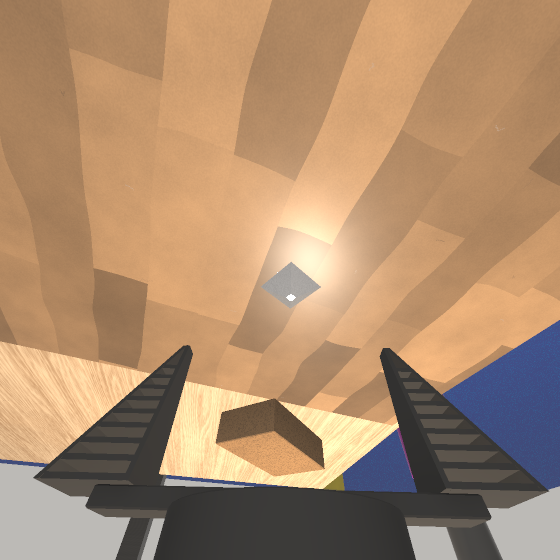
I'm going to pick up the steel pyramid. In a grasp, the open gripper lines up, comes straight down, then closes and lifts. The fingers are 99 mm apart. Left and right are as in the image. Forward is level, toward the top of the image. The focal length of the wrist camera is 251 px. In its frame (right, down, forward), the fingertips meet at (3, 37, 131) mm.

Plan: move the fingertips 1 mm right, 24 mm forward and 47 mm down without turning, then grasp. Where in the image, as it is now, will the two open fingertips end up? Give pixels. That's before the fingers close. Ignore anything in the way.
(208, 262) and (370, 263)

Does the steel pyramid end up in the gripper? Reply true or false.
false
